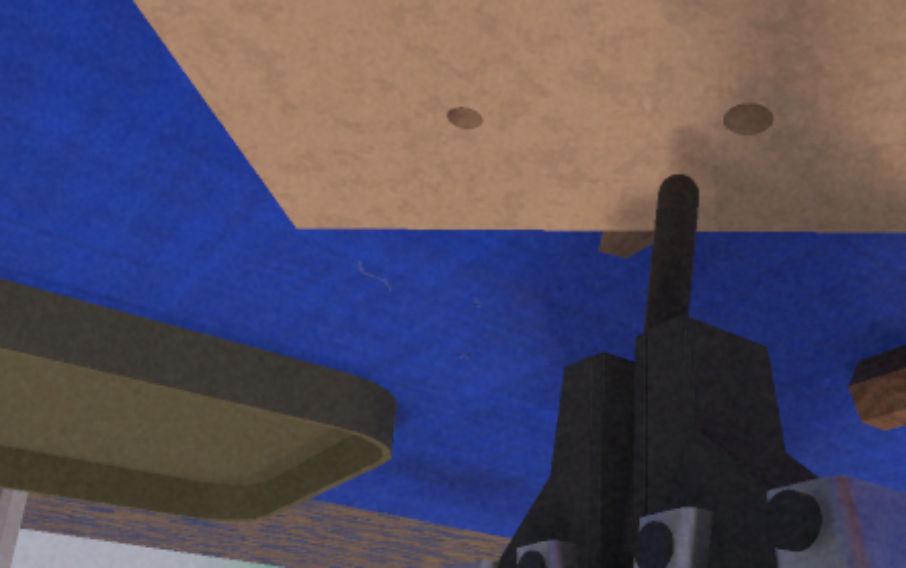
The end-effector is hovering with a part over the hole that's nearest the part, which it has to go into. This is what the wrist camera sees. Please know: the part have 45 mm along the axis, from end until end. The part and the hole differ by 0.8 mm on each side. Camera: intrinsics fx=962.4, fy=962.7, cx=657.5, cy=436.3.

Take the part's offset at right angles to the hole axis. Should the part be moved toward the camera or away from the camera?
away from the camera
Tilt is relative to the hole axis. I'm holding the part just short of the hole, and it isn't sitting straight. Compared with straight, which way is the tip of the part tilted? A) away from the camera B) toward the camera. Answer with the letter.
A
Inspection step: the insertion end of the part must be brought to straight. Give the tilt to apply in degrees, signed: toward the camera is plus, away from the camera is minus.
5°
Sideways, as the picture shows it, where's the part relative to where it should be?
Too far left
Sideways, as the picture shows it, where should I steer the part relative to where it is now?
Further right
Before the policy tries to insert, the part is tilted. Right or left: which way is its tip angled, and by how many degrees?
Right, 4 degrees
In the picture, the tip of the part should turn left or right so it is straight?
left
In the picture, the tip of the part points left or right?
right
